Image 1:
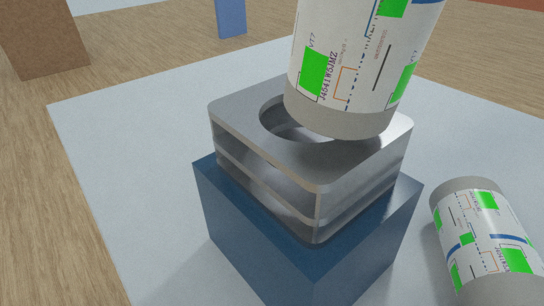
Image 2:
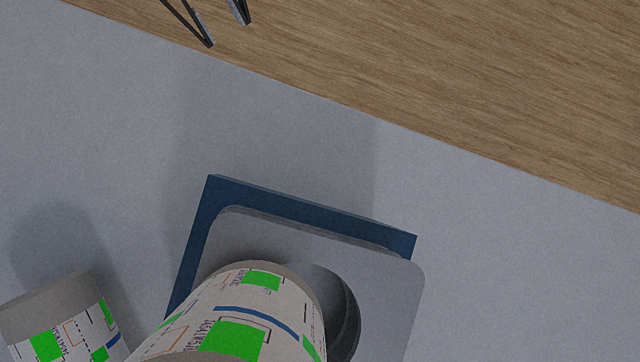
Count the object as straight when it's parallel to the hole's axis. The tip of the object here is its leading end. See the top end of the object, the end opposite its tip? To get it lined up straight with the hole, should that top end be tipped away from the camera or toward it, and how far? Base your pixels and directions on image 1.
Away from the camera, 3 degrees.

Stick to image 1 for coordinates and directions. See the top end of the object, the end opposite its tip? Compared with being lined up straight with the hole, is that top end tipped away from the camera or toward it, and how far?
Toward the camera, 3 degrees.

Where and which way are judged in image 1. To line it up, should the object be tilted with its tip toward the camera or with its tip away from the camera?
Tilt it 3° with its tip toward the camera.

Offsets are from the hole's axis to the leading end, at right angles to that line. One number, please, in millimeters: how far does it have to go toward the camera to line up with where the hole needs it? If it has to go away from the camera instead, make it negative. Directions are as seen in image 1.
-15 mm

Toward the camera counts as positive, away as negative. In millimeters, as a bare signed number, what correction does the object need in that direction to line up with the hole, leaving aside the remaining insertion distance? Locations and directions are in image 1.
-15

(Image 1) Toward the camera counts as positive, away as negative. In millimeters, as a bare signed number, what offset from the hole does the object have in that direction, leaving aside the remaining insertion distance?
15

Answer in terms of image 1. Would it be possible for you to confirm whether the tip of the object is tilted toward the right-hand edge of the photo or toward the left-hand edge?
It is tilted toward the left-hand edge.

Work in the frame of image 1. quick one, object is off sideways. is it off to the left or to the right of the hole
to the right

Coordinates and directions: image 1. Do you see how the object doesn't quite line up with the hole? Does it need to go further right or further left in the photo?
It needs to go further left.

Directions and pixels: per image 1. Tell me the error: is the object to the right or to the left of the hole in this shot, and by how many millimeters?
To the right, 17 millimeters
